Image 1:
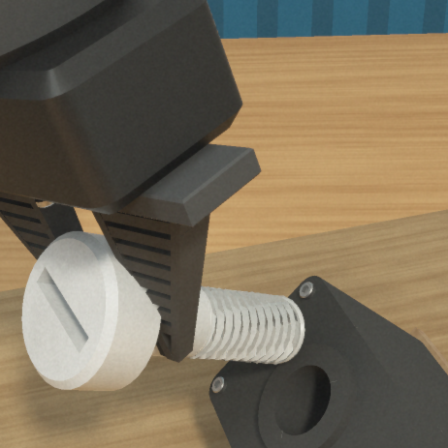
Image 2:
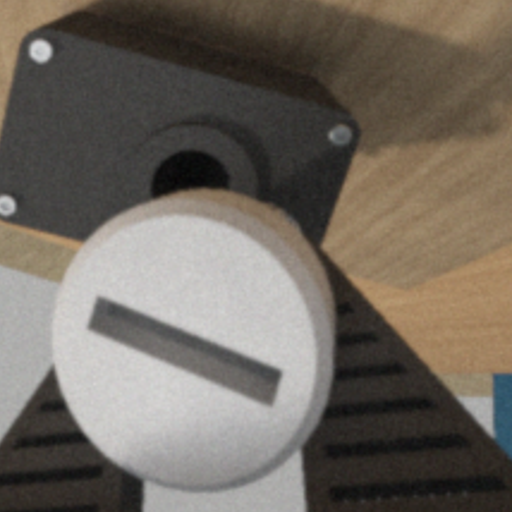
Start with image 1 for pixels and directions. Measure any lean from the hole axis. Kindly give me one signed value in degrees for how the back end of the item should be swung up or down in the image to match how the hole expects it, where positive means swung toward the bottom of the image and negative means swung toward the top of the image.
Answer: -17°

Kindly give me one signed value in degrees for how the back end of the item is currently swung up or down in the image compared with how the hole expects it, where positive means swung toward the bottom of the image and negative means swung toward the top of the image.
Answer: +17°

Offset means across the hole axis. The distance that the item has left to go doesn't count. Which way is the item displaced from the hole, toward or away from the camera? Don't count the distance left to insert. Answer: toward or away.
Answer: away

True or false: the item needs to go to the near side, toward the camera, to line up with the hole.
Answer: True

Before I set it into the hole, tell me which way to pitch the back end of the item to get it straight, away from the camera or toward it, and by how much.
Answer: Away from the camera by 12°

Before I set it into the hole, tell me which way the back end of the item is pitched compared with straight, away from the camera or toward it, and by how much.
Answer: Toward the camera by 12°

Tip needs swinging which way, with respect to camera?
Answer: Toward the camera.

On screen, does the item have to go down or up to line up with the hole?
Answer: Down
